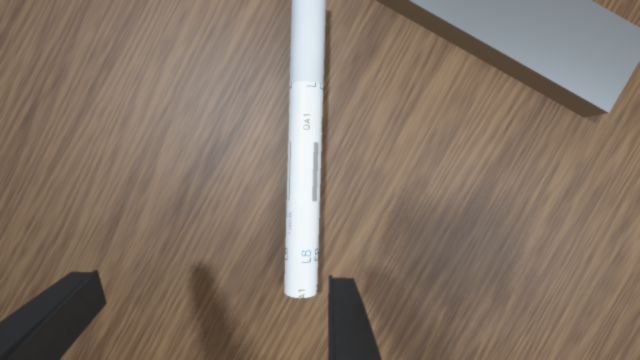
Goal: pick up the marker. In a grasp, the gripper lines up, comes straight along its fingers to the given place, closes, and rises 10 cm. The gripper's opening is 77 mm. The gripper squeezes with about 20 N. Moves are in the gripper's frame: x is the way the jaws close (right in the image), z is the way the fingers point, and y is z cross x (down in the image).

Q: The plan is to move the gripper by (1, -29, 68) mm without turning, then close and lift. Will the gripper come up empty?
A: No.

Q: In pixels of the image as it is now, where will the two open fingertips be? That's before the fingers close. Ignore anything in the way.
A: (174, 146) and (330, 149)

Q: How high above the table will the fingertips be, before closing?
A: 5 mm
